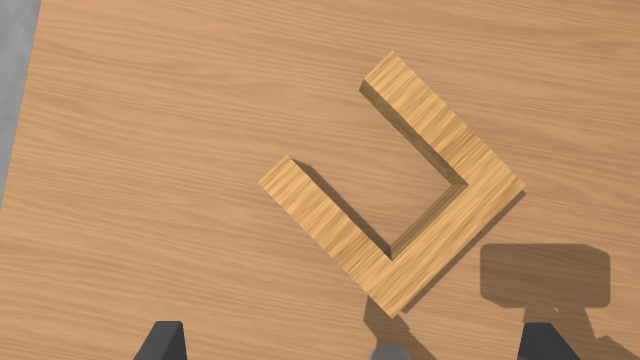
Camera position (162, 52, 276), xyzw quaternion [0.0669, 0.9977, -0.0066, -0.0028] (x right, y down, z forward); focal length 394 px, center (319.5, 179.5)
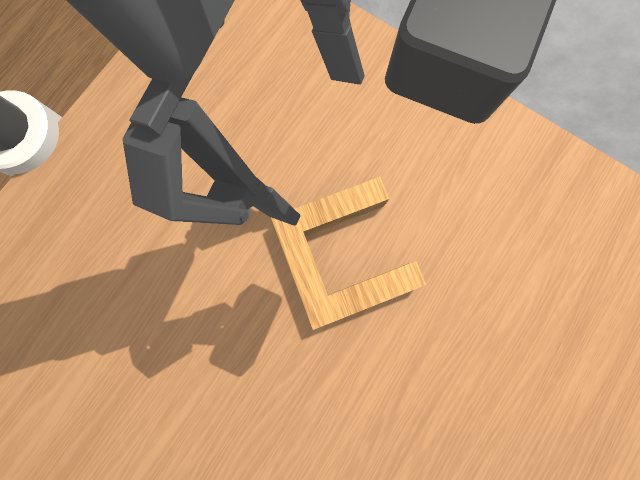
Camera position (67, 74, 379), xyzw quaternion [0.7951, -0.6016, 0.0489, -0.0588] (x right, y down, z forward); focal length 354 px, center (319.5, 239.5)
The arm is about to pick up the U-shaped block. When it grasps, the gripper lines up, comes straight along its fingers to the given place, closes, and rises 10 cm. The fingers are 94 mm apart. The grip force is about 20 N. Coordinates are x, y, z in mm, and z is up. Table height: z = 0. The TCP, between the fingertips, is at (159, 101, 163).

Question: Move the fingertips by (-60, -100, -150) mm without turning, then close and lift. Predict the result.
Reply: It's held firmly, and lifts cleanly.
